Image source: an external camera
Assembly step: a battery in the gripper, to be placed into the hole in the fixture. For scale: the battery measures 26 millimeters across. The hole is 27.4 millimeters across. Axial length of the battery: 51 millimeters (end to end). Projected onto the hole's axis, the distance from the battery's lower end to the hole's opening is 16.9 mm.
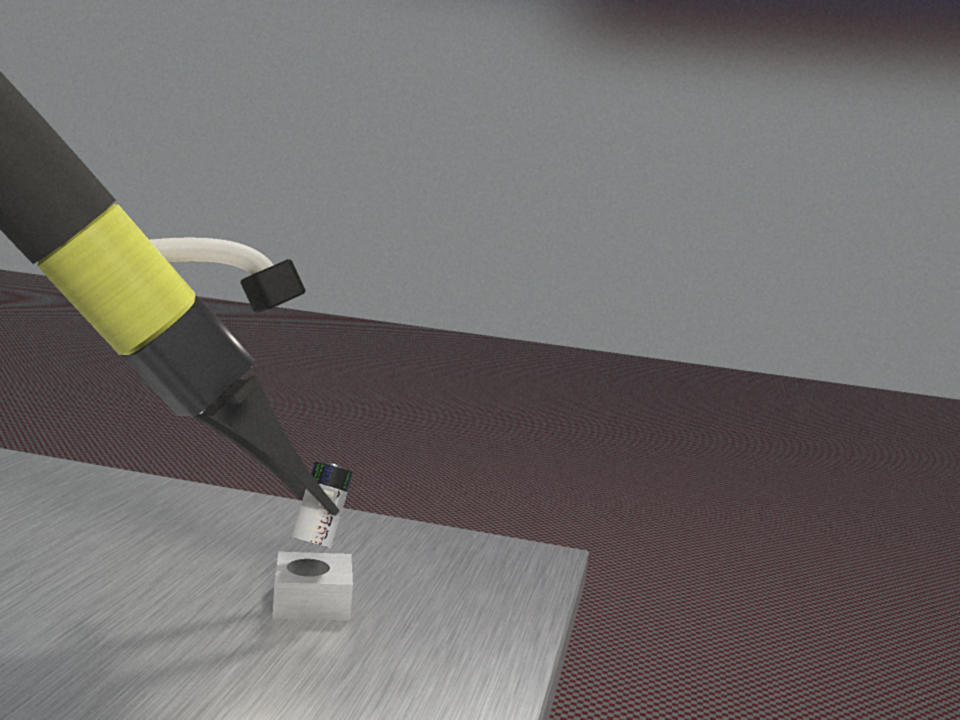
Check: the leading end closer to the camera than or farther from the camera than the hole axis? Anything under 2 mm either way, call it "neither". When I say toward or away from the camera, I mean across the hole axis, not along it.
neither

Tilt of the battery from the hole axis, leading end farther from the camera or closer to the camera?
closer

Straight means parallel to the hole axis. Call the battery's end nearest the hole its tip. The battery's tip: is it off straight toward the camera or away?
Toward, by 22°.

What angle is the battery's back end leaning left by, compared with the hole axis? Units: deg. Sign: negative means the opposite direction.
-13
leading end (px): (311, 542)
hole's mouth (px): (308, 567)
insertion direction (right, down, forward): [-0.10, 0.98, 0.20]
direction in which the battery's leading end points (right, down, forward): [-0.26, 0.94, -0.21]
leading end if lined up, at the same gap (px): (310, 542)
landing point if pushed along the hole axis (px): (309, 567)
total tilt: 25°
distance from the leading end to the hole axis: 0.7 mm
